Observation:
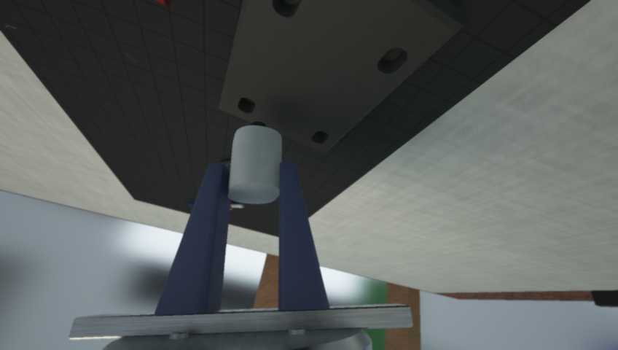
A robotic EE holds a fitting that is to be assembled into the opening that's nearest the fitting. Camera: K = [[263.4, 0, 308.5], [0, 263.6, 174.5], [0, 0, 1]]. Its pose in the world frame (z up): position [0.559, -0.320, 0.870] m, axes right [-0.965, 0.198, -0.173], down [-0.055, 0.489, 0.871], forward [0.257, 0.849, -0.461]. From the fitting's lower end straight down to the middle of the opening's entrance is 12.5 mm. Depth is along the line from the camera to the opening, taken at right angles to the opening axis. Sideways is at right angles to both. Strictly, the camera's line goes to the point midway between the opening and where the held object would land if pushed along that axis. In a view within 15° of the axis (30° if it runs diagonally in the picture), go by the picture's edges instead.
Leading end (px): [257, 127]
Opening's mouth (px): [246, 106]
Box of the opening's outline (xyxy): [237, 97, 255, 113]
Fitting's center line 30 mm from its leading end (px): [254, 190]
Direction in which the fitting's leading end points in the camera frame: [-0.03, -0.91, 0.40]
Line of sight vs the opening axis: 52°
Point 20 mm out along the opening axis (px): [233, 140]
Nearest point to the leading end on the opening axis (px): [238, 126]
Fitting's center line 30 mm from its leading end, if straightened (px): [237, 187]
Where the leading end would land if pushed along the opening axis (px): [264, 106]

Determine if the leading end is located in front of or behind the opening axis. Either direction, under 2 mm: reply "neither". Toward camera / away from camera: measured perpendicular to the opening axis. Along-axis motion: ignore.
In front

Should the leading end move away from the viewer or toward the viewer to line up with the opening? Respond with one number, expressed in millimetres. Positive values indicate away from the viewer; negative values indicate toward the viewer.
+5.1

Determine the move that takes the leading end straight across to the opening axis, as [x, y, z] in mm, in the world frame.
[9.3, -0.2, 0.0]

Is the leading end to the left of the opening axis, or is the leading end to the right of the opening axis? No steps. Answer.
Right

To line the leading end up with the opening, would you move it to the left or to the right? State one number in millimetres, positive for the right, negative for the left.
-7.8

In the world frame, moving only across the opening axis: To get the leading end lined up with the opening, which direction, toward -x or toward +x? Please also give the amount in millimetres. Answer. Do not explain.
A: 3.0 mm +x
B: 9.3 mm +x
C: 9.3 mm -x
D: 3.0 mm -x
B

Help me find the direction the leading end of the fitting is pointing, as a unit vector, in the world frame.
[0.19, -0.11, -0.98]

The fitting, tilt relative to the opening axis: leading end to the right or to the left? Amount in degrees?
Left, 12°

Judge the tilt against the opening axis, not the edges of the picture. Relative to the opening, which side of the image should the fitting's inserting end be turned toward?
Right

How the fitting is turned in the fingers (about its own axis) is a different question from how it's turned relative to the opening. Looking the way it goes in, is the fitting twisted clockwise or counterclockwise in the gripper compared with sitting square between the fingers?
It's twisted clockwise in the gripper.

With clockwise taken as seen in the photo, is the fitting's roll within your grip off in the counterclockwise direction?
No
